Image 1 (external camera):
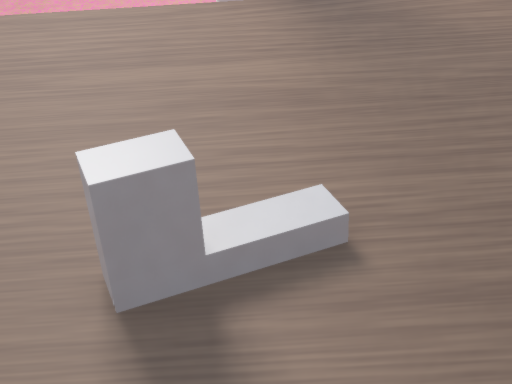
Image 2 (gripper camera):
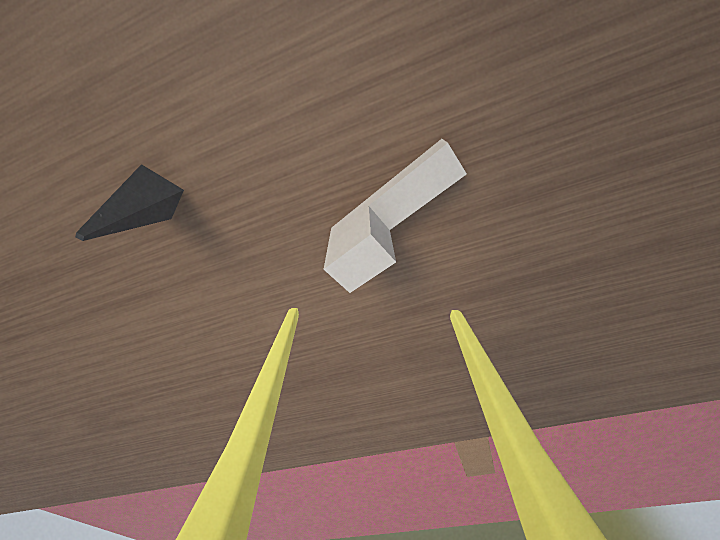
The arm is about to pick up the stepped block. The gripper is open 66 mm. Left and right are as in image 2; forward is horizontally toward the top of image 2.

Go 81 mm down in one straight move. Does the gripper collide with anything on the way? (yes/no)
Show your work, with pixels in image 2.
Path of the gripper's tip: (374, 312) to (369, 229)
Height above the table: 125 mm to 44 mm
Nothing is in the way.
Answer: no
